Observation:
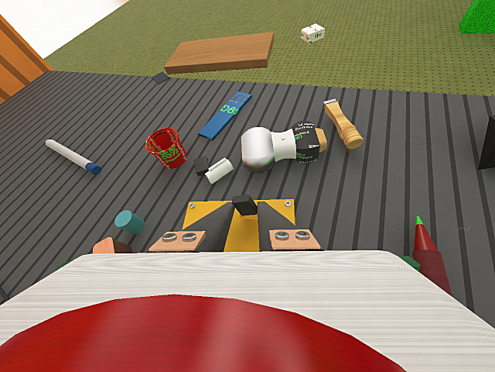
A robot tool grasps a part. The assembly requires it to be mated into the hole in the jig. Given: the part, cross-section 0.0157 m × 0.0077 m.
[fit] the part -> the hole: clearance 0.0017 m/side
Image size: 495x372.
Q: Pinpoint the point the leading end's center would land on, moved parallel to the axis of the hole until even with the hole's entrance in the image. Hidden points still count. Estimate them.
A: x=250, y=214
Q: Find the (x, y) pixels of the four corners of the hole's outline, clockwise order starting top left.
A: x=241, y=207, x=261, y=207, x=260, y=218, x=240, y=218
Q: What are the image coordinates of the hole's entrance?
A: x=250, y=212
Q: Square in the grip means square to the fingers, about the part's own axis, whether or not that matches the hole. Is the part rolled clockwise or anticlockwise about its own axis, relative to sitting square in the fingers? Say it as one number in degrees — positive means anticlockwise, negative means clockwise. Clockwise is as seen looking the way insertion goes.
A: -9.6
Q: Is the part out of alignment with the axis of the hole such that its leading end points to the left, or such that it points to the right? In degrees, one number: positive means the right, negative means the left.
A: 9.6
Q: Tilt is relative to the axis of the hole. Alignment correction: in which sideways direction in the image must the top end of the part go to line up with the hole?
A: Right
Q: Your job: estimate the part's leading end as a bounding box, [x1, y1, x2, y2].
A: [241, 207, 257, 215]
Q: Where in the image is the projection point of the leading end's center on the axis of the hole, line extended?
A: x=249, y=209
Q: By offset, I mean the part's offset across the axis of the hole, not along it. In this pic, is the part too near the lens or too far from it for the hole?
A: Too near
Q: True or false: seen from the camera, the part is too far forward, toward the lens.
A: True
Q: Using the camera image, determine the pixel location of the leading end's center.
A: x=249, y=211
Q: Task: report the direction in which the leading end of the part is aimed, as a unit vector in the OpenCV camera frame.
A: [0.39, 0.62, 0.68]
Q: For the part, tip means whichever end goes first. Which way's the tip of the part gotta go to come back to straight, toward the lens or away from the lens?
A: Away
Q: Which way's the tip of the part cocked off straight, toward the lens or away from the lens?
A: Toward
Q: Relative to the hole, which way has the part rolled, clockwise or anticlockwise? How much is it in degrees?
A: 3.4 deg clockwise
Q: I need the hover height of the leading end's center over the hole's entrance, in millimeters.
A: 6.4
